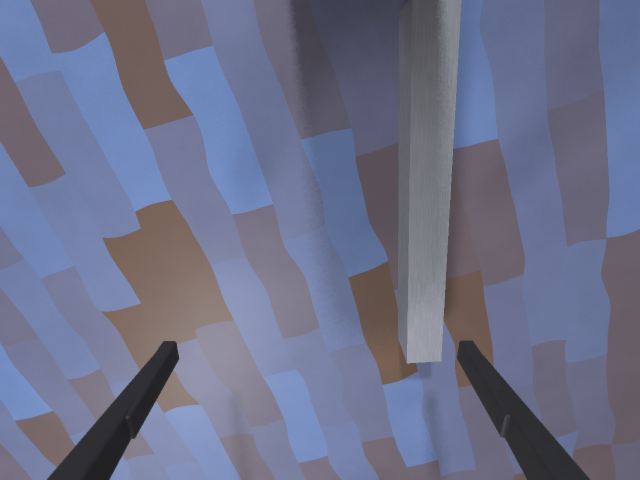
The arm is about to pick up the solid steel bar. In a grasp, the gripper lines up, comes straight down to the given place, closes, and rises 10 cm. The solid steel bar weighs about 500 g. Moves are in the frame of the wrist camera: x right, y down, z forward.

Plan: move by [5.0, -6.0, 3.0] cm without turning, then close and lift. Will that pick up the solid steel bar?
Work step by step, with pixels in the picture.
Open fingertips: [309, 202] and [538, 202]
Their height above the table: 1.0 cm
Way in: clear.
The fingers overlap it by 1.2 cm from their tips.
Width at the pads: 1.8 cm
Once gripped, the pads press on it head-on.
Weight: about 500 g
Center of mass: [422, 205], 0.1 cm horizontally from the middle of where it's gripped
The pads can hold that.
Answer: Yes
